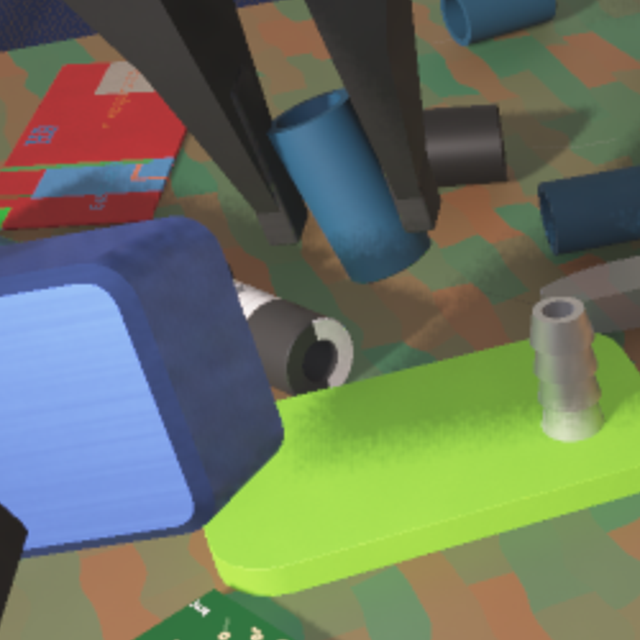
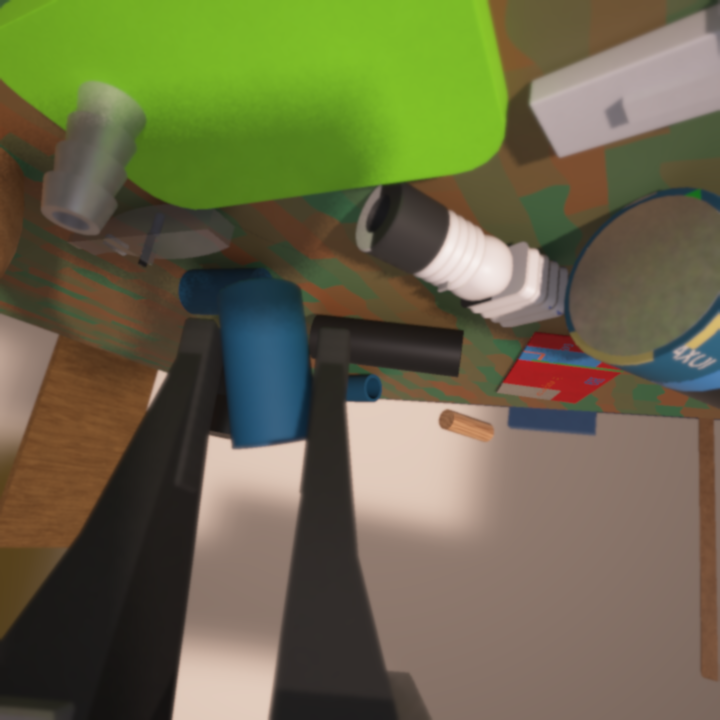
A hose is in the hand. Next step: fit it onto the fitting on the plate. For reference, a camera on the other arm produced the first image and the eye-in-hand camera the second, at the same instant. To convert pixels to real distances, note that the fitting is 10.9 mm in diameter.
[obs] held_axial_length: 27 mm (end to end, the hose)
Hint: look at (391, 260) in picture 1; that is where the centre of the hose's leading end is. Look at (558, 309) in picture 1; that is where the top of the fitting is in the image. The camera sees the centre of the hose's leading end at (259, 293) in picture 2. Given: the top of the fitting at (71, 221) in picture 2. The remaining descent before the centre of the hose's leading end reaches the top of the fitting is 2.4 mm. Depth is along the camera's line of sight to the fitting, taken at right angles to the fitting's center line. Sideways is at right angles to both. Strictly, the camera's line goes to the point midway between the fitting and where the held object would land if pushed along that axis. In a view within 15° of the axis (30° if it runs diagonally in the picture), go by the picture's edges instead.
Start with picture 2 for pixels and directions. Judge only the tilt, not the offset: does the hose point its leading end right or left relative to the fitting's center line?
left
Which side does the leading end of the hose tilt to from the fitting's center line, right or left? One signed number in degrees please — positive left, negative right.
18.1
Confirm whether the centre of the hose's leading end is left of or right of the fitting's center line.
right
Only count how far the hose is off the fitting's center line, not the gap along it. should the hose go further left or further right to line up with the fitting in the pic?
further left
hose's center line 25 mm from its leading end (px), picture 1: (314, 122)
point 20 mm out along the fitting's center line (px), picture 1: (543, 196)
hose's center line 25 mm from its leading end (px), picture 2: (275, 430)
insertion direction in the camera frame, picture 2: [0.17, -0.95, 0.26]
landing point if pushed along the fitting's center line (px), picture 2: (262, 281)
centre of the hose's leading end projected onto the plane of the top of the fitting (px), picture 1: (394, 273)
